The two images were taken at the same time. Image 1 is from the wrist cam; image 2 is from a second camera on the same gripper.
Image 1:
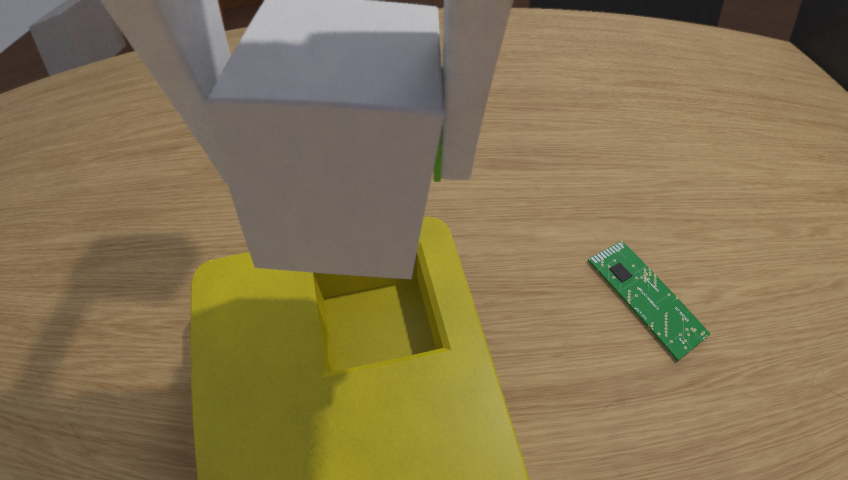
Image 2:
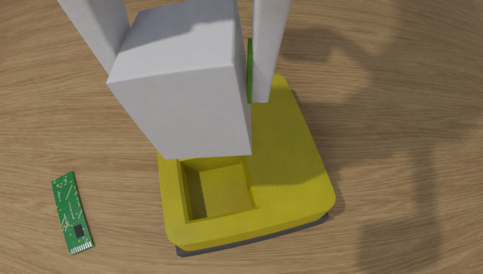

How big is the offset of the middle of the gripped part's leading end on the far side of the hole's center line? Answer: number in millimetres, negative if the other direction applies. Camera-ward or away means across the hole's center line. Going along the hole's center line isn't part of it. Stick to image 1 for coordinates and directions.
-2.6
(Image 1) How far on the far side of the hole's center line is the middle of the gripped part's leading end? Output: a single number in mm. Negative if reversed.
-2.6
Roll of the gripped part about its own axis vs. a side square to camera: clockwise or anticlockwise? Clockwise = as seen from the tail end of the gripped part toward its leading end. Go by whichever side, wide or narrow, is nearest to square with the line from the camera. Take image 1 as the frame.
Clockwise
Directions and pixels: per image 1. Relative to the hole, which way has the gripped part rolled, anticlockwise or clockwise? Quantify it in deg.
Clockwise, 13°
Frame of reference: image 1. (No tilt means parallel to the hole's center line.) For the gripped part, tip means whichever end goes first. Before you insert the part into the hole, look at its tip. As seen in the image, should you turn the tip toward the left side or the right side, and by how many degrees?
The right side, 7 degrees
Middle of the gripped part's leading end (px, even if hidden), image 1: (340, 212)
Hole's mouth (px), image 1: (373, 305)
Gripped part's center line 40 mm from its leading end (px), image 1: (337, 59)
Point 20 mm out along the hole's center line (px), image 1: (366, 276)
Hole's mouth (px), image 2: (215, 182)
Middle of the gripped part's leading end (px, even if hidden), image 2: (209, 120)
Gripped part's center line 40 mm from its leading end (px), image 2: (178, 39)
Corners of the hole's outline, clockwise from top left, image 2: (179, 159), (240, 147), (256, 205), (188, 220)
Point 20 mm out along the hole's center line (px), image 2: (212, 166)
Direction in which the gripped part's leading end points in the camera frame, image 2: [0.12, 0.51, 0.85]
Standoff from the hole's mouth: 54.7 mm
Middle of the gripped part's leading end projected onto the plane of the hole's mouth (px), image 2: (219, 176)
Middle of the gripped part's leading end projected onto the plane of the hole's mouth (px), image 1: (366, 315)
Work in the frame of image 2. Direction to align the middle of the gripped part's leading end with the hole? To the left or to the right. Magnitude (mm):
Left, 2.7 mm
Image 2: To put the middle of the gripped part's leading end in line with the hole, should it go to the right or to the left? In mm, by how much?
Left, 2.7 mm
